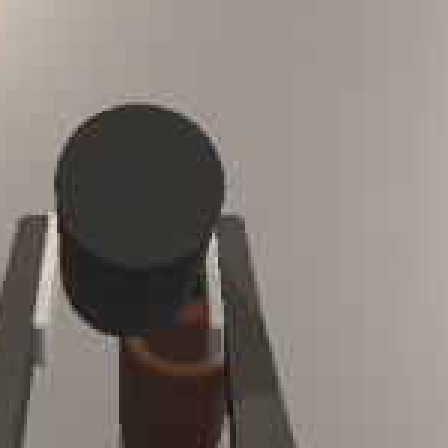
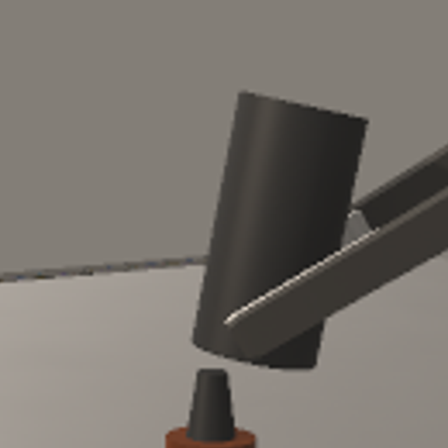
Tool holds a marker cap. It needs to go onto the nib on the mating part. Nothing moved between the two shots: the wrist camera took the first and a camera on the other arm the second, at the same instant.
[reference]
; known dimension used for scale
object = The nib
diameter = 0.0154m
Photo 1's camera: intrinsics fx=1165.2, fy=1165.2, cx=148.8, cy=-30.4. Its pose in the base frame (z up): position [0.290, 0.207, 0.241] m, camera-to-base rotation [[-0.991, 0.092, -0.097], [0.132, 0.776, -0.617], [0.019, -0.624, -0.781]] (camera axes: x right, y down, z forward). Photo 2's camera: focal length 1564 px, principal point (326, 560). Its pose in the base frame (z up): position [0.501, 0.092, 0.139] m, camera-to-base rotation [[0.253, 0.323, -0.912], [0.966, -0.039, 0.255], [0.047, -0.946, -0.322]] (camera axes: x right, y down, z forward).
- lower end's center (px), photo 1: (128, 268)
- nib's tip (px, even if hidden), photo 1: (189, 246)
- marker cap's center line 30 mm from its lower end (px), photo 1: (137, 199)
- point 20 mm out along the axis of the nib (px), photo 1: (197, 177)
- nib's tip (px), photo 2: (212, 371)
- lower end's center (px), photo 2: (253, 355)
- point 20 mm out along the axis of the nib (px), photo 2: (215, 237)
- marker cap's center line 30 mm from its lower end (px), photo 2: (295, 146)
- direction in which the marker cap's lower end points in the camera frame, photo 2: [-0.21, 0.94, 0.27]
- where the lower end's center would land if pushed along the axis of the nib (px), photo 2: (252, 384)
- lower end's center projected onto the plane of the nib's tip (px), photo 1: (128, 281)

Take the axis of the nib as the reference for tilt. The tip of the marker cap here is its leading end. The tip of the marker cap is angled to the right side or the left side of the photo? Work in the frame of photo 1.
It is angled to the left side.

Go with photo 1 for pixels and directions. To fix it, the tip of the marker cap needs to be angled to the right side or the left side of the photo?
It needs to be angled to the right side.

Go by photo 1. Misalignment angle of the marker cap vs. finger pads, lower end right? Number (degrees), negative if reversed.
-2.8

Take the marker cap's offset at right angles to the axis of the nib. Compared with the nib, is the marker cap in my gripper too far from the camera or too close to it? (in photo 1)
It's too close to the camera.

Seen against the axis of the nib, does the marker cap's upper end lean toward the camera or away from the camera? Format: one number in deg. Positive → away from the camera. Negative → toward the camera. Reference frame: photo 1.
-9.6

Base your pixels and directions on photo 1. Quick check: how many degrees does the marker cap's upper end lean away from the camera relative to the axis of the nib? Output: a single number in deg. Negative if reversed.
-9.6
